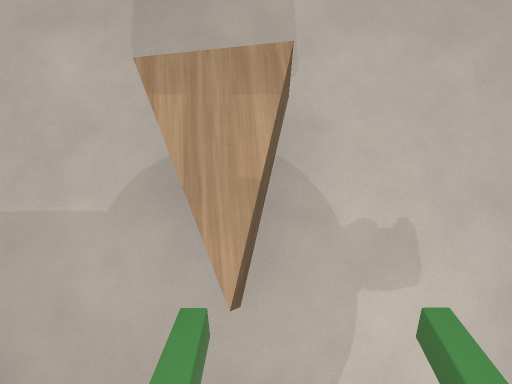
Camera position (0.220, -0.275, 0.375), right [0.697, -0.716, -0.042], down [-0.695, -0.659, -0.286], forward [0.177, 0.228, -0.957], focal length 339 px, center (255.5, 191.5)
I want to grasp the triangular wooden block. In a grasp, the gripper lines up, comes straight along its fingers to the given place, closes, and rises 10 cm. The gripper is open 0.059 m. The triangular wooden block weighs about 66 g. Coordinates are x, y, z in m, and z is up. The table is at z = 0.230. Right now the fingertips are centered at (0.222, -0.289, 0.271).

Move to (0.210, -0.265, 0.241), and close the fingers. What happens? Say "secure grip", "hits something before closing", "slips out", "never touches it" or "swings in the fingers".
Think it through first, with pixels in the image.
Open fingertips: (157, 294) and (312, 293)
Their height above the table: 0.011 m
Way in: clear.
The fingers overlap it by 0.014 m from their tips.
Width at the pads: 0.005 m
Once gripped, the pads press on it about 20° from head-on.
Weight: about 66 g
Center of mass: (224, 145)
The pads can hold that.
Answer: secure grip

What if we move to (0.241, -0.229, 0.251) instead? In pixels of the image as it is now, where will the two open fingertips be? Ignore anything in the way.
(149, 166) and (299, 164)

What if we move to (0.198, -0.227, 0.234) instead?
(80, 248) and (220, 247)

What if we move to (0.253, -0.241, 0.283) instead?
(168, 127) and (364, 123)

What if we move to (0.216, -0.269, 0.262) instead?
(159, 288) and (343, 287)

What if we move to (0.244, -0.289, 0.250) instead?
(264, 270) and (431, 269)
